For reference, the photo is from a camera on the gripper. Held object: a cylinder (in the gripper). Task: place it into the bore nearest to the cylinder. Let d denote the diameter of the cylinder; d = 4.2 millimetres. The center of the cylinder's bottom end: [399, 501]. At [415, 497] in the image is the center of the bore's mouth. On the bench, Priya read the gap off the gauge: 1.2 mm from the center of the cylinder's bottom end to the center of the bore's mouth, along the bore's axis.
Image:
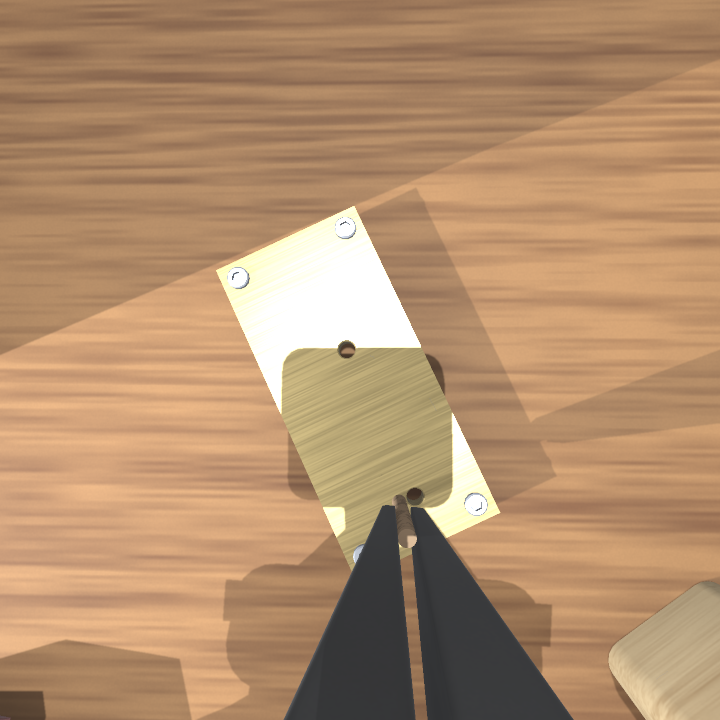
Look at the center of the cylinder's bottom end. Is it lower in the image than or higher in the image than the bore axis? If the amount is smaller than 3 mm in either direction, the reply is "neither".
neither
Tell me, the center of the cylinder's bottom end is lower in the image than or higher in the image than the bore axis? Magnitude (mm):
lower, 1.1 mm
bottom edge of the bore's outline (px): [415, 505]
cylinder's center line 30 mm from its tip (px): [405, 529]
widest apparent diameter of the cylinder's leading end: 14 px
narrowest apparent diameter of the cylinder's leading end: 14 px
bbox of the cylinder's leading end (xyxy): [391, 494, 406, 508]
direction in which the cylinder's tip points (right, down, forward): [0.03, 0.07, 1.00]
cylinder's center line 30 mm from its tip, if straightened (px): [405, 530]
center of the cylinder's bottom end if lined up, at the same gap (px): [415, 497]
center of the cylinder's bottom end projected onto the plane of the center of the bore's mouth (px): [398, 500]
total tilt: 0 deg
